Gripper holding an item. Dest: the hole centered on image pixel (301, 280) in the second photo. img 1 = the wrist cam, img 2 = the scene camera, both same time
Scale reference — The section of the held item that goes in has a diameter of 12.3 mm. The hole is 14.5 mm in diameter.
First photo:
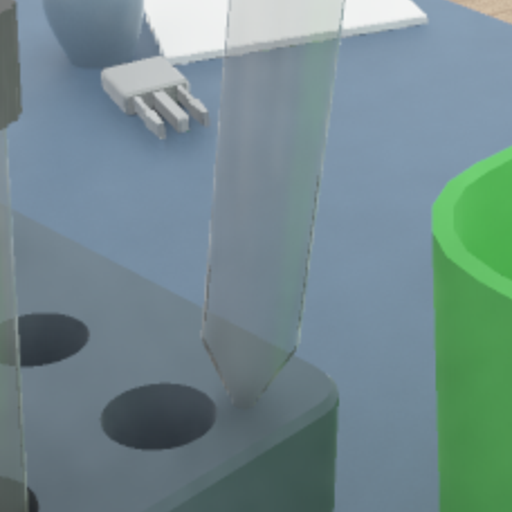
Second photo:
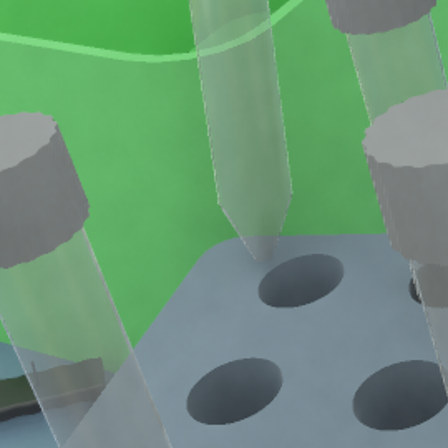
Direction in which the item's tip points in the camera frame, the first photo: [-0.14, 0.87, 0.48]
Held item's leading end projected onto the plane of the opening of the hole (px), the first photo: [243, 403]
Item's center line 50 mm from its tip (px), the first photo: [280, 60]
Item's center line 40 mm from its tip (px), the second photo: [232, 29]

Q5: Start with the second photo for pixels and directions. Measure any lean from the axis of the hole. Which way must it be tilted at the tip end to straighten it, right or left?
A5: right

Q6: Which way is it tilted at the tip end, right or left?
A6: left

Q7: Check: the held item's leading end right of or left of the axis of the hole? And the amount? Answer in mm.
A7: Left, 4.6 mm

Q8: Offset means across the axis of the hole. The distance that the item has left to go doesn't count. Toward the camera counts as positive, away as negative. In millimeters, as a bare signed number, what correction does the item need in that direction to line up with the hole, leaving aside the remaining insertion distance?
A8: 9.8
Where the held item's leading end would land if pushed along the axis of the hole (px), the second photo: [264, 259]
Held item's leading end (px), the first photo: [243, 400]

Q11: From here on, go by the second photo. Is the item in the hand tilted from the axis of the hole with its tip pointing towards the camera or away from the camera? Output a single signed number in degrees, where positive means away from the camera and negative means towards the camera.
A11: -6
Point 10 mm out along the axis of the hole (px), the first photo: [158, 345]
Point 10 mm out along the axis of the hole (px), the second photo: [284, 229]
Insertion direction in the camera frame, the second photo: [0.21, 0.87, 0.44]
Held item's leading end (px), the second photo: [263, 257]
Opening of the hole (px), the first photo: [159, 415]
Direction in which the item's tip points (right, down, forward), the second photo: [0.08, 0.95, 0.31]

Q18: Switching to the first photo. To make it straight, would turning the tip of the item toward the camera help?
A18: Yes

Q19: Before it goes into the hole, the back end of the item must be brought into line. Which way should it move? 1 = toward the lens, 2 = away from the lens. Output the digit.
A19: 2
